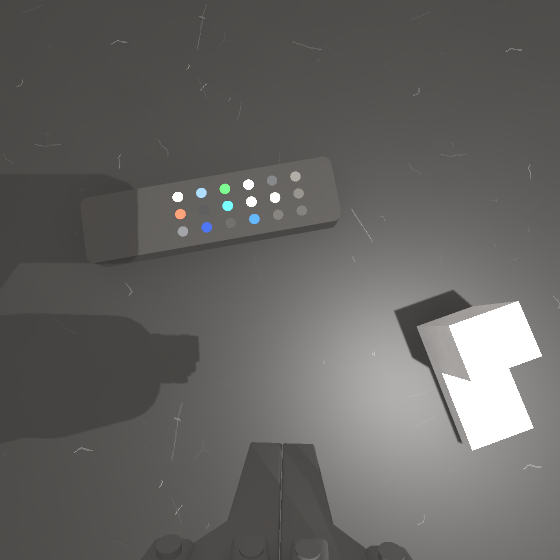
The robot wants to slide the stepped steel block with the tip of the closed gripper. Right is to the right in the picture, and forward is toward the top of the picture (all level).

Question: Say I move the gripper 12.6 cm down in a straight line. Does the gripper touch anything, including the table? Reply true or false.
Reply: false
